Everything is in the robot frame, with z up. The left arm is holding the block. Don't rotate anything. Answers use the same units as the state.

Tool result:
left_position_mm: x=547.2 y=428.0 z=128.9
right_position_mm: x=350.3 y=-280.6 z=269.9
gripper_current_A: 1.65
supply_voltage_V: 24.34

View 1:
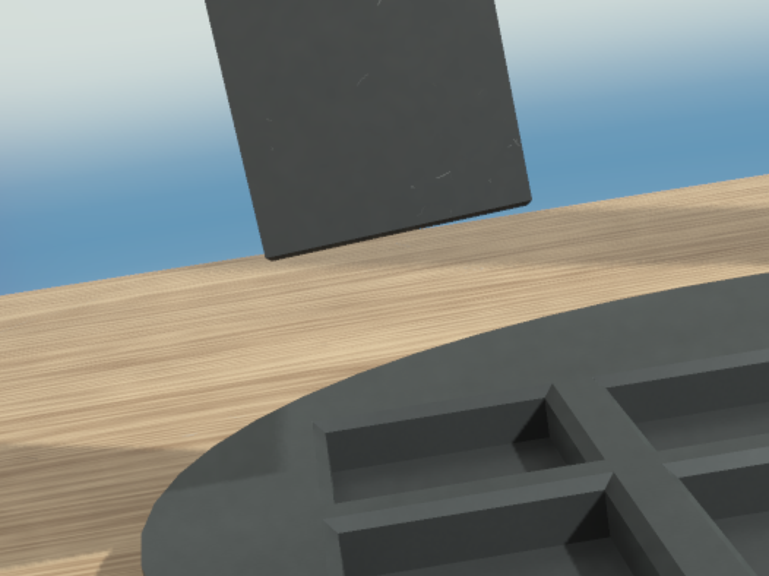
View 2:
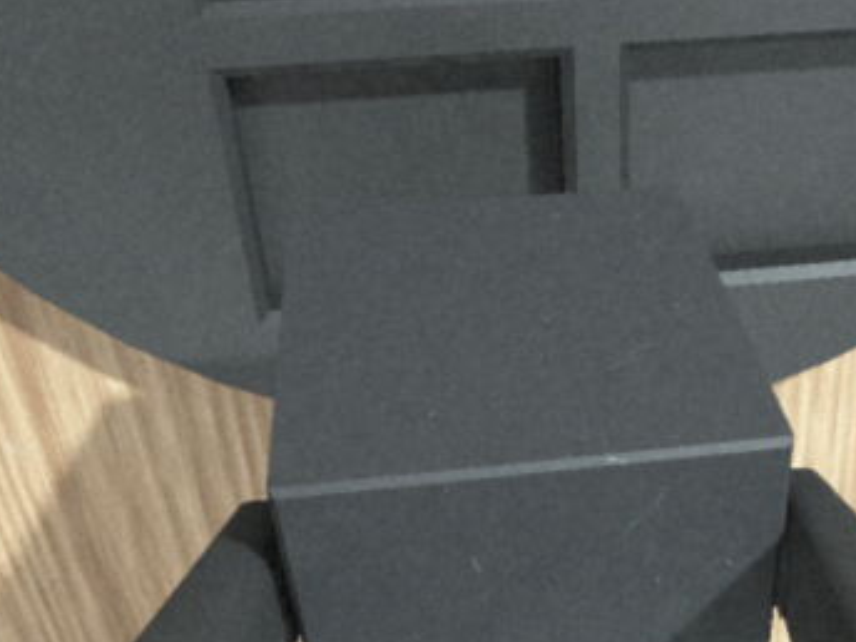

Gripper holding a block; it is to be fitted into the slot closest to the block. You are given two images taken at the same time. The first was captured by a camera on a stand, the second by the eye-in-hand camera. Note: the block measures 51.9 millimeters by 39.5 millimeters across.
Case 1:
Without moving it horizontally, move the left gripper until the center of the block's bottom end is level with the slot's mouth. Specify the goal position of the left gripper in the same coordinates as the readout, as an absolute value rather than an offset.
x=547.2 y=428.0 z=88.5

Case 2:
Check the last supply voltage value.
24.34 V

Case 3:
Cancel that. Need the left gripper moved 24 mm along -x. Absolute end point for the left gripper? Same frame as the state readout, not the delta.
x=523.2 y=428.0 z=128.9
